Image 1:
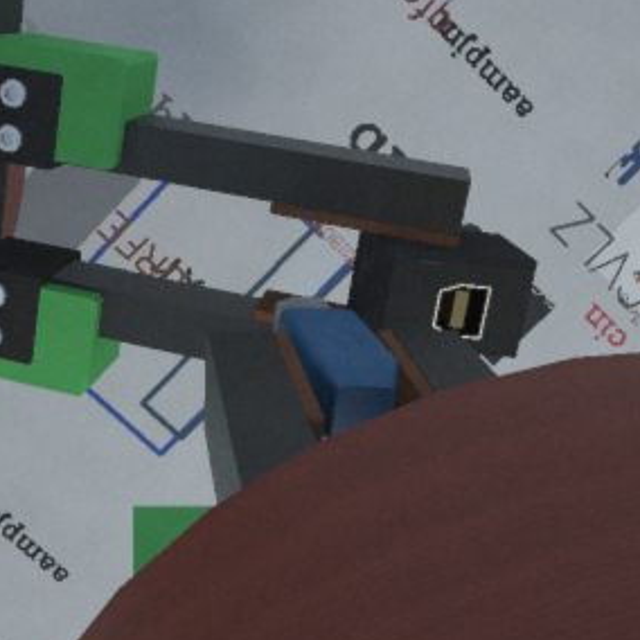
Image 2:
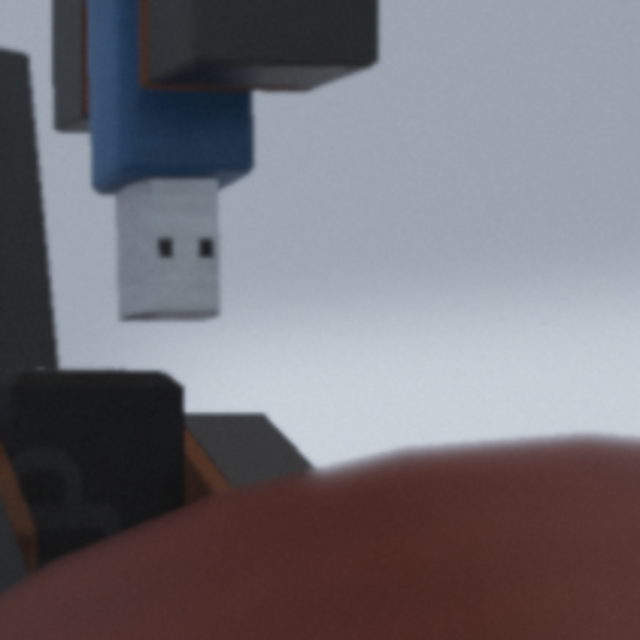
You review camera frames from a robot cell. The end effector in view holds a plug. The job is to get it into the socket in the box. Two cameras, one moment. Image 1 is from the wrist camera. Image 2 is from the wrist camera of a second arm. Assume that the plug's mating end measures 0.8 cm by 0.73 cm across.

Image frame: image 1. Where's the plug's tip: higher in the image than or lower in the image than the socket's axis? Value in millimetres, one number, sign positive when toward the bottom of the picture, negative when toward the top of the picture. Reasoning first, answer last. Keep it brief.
Tip at (296,319), socket at (460,310)
Gap along the axis ≈ 4.9 mm
Pushed straight in, it lands at (291,310)
Its miss has a component of 1.5 px toward the top of the picture
Scale that way ≈ 5.74 px/mm
Offset = 1.5 / 5.74 = 0.3 mm
Answer: -0.3
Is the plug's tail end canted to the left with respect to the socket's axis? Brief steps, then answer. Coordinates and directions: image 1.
Tip at (296,319)
30 mm back along its center line: (346,389)
If it were straight, that would be at (329,388)
The difference has a component of 17.0 px to the right
At about 7.35 px/mm, that's 17.0 / 7.35 = 2.3 mm
Its tail end leans asin(2.3 / 30) = 4° that way, so its tip points to the left
Answer: no
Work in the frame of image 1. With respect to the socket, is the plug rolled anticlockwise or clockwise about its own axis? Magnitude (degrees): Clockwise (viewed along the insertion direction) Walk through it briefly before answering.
Across its tip, its midline runs from (274,318) to (318,320)
Matched to the socket, that would run from (274,317) to (318,321)
So it's rolled about 2° anticlockwise
Answer: anticlockwise, 2 degrees
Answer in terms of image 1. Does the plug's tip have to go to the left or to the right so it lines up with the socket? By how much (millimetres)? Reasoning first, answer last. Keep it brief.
Tip at (296,319), socket at (460,310)
Gap along the axis ≈ 4.9 mm
Pushed straight in, it lands at (291,310)
Its miss has a component of 169.2 px to the left
Scale that way ≈ 6.0 px/mm
Offset = 169.2 / 6.0 = 28.2 mm
Answer: right, 28.2 mm
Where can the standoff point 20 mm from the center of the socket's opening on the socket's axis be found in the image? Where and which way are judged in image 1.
(500,352)
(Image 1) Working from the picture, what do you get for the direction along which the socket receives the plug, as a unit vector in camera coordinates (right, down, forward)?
[-0.01, -0.30, 0.95]
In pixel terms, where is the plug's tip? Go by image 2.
(174,318)
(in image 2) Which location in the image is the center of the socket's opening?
(74,369)
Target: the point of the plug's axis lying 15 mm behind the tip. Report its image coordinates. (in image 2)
(169,150)
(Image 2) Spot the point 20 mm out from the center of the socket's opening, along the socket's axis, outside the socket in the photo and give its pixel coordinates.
(73,183)
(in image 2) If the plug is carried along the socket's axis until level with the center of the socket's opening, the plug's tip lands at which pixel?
(174,373)
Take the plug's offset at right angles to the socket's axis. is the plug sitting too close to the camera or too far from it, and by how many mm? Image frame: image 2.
too close to the camera, 26.6 mm
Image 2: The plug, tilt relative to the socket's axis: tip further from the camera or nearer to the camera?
nearer
